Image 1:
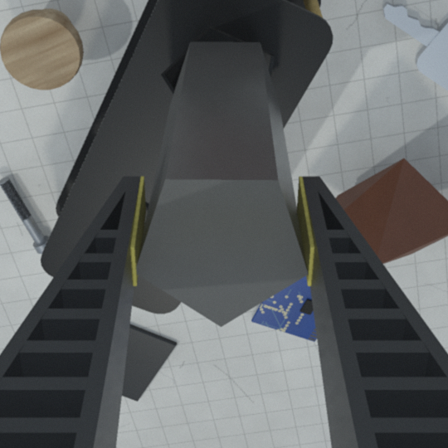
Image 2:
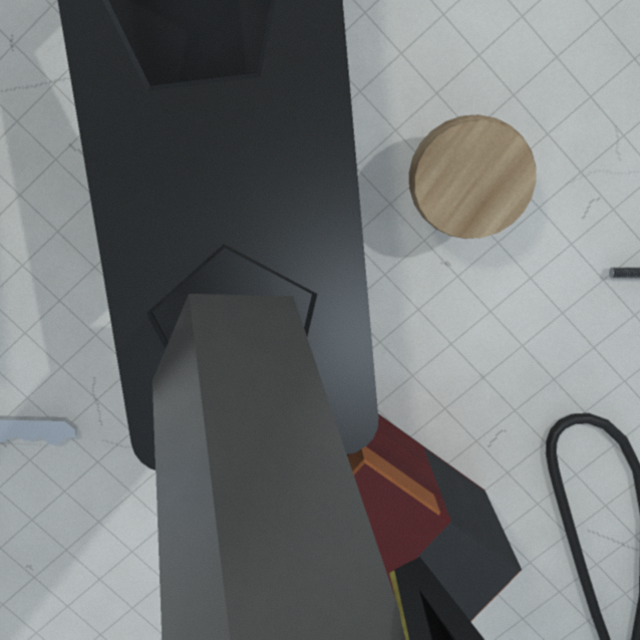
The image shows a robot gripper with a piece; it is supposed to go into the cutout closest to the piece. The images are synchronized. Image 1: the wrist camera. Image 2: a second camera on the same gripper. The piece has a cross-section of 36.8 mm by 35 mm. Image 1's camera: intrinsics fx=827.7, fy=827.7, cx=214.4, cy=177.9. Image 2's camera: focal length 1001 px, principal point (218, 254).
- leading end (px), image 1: (224, 88)
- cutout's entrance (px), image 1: (220, 81)
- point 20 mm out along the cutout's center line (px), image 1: (221, 108)
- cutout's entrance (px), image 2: (234, 329)
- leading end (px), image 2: (236, 358)
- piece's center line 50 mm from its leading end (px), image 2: (263, 497)
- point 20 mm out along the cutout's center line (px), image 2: (234, 363)
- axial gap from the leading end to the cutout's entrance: 0.0103 m
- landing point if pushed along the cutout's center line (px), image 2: (236, 340)
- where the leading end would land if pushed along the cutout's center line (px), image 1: (224, 75)
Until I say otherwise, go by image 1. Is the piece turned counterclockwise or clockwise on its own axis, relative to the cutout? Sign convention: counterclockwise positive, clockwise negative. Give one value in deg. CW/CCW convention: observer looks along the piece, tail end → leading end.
25.5
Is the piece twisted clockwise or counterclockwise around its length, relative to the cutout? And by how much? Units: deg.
counterclockwise, 25.5°
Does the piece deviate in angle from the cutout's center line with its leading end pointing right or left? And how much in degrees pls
right, 0.8°
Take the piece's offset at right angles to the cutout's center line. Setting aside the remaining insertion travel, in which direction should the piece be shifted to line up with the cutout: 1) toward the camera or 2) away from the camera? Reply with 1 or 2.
2
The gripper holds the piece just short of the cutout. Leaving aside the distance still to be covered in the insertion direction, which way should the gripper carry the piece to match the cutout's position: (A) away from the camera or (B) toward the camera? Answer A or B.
A
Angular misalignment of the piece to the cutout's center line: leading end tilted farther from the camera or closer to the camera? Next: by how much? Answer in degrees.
farther, 8.4°
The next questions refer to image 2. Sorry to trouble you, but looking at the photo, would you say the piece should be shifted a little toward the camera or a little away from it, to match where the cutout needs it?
toward
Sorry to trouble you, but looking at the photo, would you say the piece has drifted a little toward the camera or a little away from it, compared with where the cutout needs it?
away
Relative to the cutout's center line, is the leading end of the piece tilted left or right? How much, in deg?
left, 5.3°
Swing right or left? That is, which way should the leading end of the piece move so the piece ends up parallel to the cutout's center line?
right
